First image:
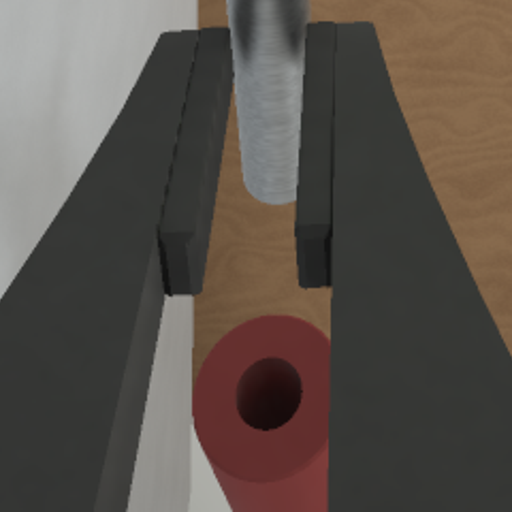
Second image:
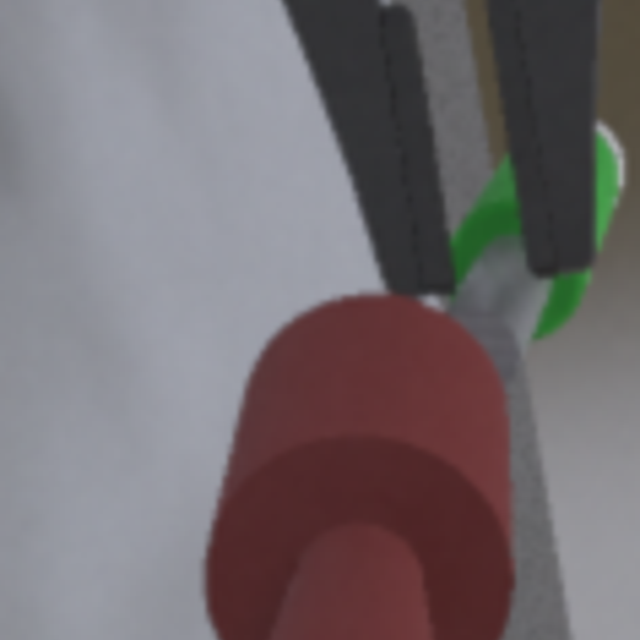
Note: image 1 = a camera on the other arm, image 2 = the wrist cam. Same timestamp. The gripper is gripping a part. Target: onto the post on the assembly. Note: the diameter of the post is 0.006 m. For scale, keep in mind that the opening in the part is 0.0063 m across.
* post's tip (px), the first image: (280, 171)
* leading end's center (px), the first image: (268, 393)
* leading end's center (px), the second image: (375, 420)
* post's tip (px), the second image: (474, 355)
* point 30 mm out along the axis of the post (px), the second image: (421, 460)
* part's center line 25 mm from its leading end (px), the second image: (358, 593)
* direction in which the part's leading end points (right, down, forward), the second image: [-0.05, -0.34, 0.94]
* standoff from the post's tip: 30 mm
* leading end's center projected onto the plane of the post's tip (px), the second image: (434, 321)
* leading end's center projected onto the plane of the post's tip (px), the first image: (251, 200)
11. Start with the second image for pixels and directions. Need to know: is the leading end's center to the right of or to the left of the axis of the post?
left
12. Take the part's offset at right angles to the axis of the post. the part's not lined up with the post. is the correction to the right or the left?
to the right
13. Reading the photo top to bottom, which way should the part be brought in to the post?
Toward the bottom
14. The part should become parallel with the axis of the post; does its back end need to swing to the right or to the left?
left
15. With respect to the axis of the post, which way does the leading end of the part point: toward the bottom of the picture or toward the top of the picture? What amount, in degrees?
up, 6 degrees
